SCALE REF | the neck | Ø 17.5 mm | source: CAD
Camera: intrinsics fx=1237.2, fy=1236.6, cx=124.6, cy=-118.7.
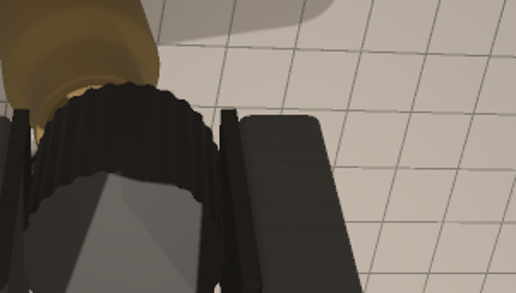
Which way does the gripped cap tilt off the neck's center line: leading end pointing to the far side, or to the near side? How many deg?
5 degrees to the far side
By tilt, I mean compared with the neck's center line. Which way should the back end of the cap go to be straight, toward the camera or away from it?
Away from the camera, by 5°.
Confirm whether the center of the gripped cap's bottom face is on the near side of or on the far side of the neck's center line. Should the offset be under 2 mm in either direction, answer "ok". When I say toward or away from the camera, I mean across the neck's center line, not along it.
ok
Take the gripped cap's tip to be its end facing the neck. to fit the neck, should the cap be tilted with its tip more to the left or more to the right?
left
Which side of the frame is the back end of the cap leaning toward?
Left
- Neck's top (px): (94, 128)
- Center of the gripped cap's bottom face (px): (127, 161)
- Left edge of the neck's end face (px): (35, 143)
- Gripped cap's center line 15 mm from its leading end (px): (123, 230)
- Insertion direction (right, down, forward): [-0.15, -0.40, 0.91]
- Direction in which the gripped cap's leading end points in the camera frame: [0.03, -0.36, 0.93]
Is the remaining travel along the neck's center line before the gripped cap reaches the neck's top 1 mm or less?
No
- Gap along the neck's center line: 11.2 mm
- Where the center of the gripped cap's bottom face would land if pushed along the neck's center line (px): (115, 114)
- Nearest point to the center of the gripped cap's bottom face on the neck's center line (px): (105, 176)
